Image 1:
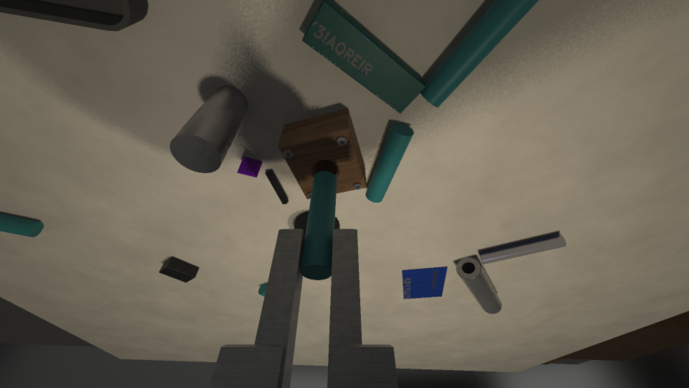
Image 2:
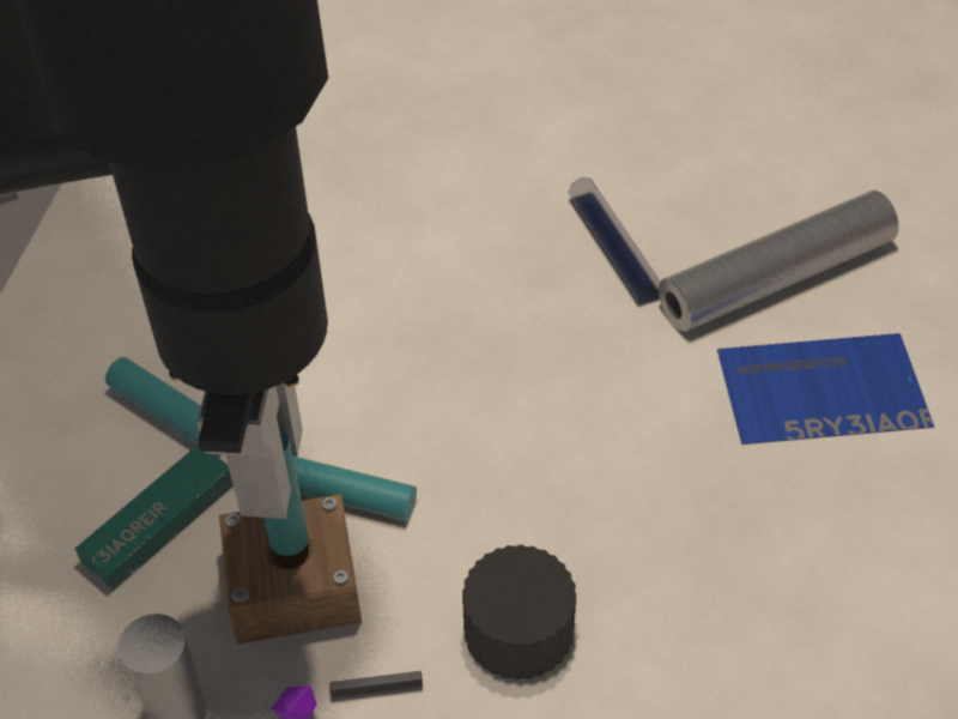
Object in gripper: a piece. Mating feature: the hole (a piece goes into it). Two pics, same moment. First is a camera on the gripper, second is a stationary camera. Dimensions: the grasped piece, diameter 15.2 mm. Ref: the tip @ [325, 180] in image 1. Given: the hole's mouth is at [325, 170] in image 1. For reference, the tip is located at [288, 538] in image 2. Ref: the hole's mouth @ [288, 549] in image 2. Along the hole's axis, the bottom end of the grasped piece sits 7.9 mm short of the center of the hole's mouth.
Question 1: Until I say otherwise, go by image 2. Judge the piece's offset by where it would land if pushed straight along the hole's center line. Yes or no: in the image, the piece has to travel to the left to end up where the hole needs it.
Yes
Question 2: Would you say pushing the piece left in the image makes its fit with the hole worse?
No
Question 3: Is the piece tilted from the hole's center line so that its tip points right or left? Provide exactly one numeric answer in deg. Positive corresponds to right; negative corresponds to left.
0
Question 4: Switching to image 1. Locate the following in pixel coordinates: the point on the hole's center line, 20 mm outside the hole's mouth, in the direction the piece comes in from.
[324, 192]
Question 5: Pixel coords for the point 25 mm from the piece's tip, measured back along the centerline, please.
[322, 209]
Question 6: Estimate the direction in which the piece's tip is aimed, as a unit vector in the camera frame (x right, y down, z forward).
[0.01, -0.71, 0.70]
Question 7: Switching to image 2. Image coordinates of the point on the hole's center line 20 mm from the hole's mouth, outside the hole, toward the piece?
[282, 521]
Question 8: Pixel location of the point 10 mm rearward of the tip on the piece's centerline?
[285, 524]
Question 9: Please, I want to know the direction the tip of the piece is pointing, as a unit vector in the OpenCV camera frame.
[0.01, 0.62, 0.78]
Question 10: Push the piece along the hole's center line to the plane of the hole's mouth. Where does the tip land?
[291, 549]
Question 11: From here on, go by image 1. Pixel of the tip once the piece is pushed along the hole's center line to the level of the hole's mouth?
[325, 171]
